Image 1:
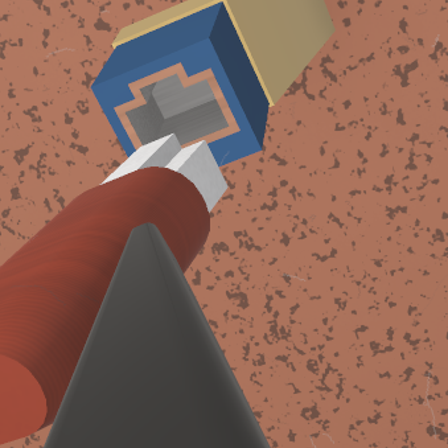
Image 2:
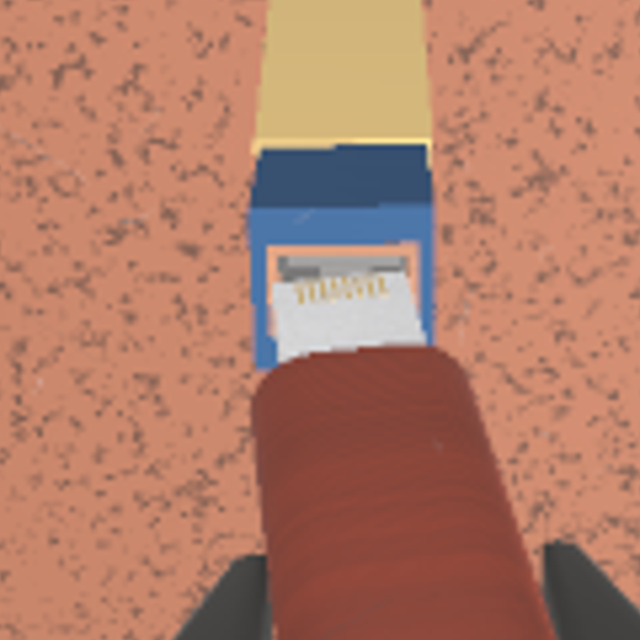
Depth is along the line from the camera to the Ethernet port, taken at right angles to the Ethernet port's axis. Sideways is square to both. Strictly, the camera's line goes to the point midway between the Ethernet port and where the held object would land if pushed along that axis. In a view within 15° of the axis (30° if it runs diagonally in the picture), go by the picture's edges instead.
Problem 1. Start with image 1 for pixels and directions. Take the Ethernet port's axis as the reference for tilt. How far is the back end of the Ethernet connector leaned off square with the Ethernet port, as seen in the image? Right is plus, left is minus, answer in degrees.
-10°

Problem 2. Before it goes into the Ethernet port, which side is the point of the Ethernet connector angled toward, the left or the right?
It's angled toward the right.

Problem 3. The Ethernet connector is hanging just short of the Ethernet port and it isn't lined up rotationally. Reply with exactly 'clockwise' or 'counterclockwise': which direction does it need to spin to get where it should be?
clockwise

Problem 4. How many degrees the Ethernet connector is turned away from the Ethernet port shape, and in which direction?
2° counterclockwise

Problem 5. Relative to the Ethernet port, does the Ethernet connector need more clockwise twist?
Yes.

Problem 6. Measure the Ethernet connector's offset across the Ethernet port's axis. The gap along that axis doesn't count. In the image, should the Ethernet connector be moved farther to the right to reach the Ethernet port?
No

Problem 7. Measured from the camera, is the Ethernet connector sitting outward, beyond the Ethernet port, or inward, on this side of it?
Outward
